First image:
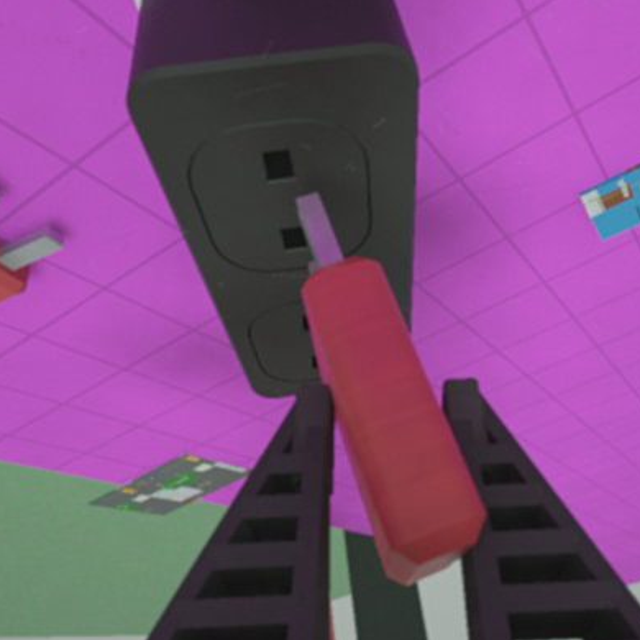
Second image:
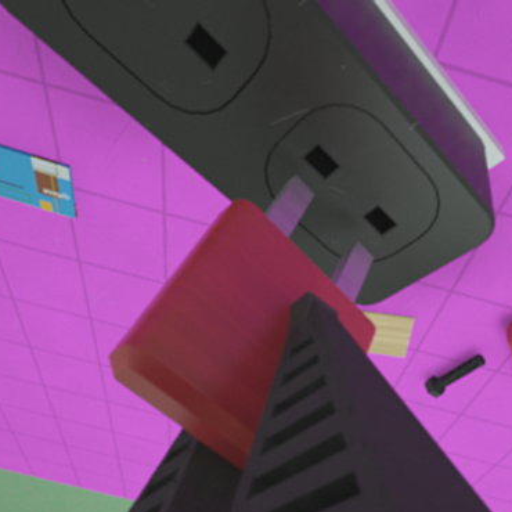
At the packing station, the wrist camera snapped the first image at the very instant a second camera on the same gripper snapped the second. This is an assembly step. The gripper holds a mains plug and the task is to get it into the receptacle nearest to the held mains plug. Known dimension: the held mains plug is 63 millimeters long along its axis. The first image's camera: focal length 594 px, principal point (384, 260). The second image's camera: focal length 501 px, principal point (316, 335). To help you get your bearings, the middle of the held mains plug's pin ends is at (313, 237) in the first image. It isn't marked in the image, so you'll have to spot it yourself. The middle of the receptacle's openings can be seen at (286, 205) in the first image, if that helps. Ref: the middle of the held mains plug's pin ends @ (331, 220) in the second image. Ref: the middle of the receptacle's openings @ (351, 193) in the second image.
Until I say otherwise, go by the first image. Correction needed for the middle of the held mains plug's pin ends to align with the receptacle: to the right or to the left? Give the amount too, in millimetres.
4.6 mm left
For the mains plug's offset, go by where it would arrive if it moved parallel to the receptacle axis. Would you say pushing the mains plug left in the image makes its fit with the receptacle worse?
No
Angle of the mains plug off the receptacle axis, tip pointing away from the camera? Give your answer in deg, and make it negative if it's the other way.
-6
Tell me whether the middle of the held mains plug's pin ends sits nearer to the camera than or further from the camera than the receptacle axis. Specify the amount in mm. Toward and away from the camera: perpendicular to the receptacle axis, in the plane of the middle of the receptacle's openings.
0.7 mm further
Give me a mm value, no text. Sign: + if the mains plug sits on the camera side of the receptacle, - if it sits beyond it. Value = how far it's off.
-0.7
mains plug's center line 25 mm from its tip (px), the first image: (353, 345)
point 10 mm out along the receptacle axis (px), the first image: (290, 242)
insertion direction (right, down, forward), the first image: [-0.17, -0.78, 0.61]
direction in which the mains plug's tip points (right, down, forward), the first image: [-0.35, -0.80, 0.49]
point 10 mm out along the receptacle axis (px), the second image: (347, 216)
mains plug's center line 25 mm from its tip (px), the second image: (293, 289)
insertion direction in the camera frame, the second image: [0.16, -0.74, 0.66]
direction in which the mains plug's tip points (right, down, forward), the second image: [0.35, -0.73, 0.58]
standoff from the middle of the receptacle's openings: 8.7 mm
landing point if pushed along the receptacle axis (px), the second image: (336, 200)
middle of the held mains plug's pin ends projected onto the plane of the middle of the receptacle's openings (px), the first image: (309, 206)
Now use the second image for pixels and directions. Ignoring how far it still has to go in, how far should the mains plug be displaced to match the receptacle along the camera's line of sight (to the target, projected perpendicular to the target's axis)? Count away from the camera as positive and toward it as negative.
-3.1 mm
